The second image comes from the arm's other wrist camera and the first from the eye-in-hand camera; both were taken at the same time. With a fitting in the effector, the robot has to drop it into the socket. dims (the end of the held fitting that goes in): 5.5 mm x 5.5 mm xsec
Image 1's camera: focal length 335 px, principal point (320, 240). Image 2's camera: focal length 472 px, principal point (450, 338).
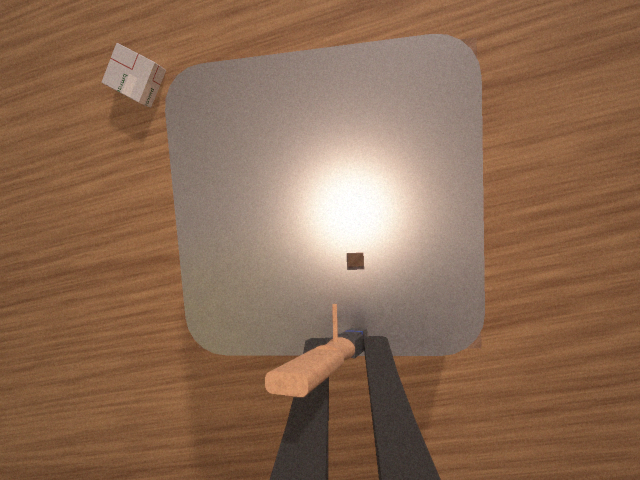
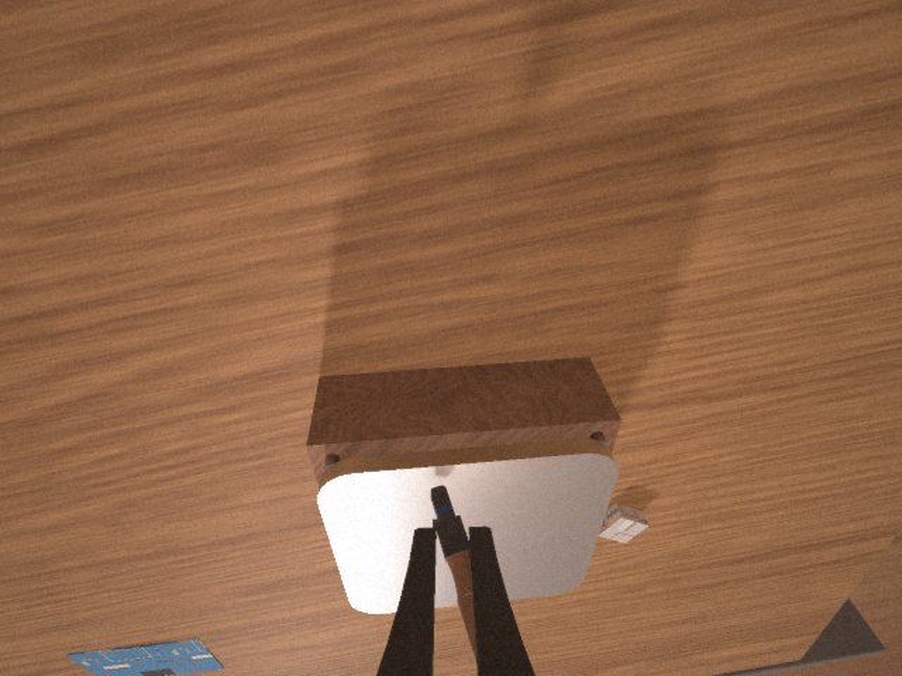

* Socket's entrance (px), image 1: (355, 261)
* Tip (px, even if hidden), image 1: (360, 335)
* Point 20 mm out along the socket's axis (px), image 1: (353, 272)
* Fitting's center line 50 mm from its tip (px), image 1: (299, 375)
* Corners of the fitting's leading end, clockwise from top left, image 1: (354, 329), (366, 329), (366, 341), (355, 341)
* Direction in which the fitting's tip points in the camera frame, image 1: [0.36, 0.10, 0.93]
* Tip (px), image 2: (437, 488)
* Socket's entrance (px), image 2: (440, 522)
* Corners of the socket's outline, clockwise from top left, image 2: (432, 519), (448, 517), (448, 526), (432, 527)
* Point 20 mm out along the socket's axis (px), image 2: (444, 576)
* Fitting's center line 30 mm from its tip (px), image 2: (466, 580)
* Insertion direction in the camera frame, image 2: [-0.09, -0.60, 0.79]
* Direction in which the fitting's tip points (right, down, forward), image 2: [-0.32, -0.72, 0.61]
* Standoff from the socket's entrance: 2.8 mm
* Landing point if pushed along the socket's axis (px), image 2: (436, 482)
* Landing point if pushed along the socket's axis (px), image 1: (360, 332)
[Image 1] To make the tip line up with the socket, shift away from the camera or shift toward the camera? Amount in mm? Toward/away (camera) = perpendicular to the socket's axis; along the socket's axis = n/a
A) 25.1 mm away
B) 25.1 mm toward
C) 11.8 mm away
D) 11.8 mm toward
B
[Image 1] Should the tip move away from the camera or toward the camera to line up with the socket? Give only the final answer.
Toward
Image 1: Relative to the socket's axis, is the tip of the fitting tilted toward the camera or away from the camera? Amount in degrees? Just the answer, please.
Away, 10°
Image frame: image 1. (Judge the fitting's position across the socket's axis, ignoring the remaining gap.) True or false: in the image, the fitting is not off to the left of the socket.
True
